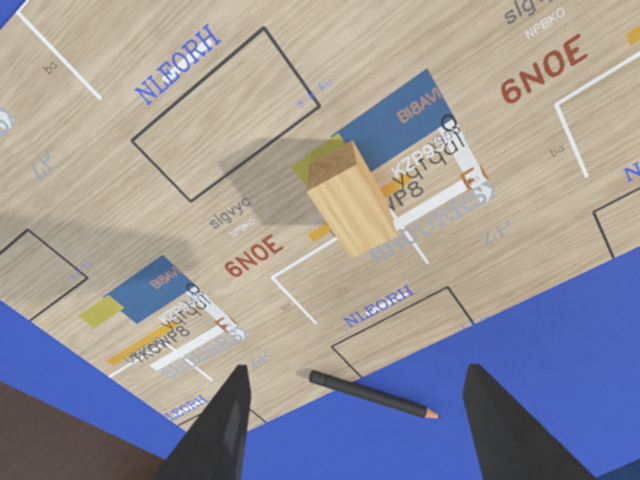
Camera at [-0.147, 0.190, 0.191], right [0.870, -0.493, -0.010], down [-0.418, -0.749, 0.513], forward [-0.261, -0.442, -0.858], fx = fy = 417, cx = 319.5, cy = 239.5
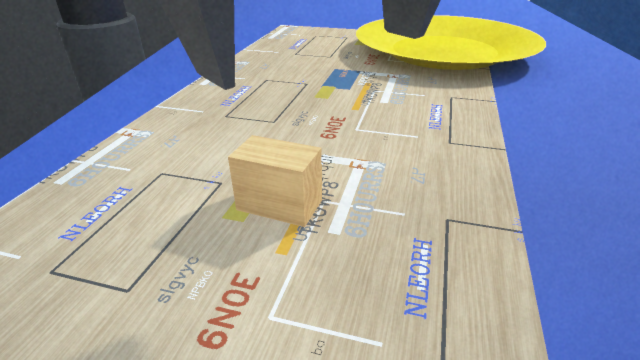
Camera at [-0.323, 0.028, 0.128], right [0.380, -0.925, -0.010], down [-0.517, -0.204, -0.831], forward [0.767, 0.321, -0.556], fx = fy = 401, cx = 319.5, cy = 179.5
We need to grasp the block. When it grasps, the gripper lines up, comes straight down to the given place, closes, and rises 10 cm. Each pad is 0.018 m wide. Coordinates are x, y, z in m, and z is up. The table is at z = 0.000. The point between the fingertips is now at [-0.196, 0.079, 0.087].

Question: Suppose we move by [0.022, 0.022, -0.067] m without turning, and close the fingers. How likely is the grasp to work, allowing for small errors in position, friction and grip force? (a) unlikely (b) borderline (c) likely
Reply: c

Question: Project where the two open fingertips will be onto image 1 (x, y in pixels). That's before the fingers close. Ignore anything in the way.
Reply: [283, 220] and [452, 218]

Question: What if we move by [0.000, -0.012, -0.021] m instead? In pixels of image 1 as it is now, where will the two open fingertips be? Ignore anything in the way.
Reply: [273, 357] and [461, 356]

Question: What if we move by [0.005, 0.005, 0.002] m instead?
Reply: [253, 370] and [477, 368]
